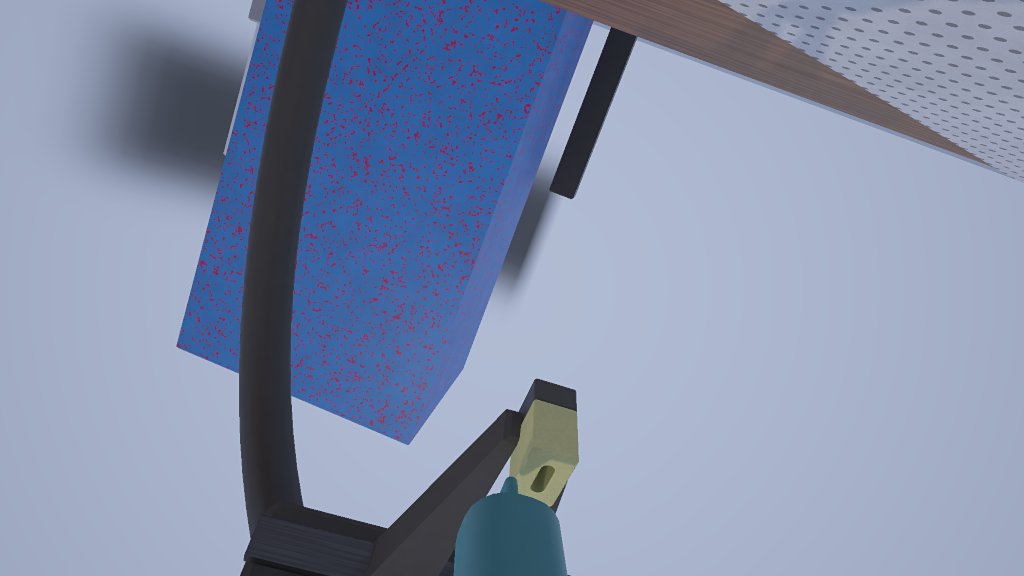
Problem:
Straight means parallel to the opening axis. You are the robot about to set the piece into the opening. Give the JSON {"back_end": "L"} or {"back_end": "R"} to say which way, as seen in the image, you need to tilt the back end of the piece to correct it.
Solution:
{"back_end": "L"}
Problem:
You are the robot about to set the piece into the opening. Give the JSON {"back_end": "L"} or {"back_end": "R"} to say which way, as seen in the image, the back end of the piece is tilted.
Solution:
{"back_end": "R"}
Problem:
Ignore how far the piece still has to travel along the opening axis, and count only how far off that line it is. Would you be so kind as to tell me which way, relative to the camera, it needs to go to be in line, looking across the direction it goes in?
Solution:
Away from the camera
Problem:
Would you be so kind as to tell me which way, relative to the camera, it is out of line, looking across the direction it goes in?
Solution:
Toward the camera
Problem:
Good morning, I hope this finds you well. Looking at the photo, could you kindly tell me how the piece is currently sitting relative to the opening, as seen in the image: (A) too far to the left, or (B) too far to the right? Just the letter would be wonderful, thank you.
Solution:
A
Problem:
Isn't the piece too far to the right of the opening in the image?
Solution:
No
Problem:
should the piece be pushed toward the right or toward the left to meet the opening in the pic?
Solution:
toward the right
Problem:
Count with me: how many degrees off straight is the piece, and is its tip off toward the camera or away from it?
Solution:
14 degrees, away from the camera.
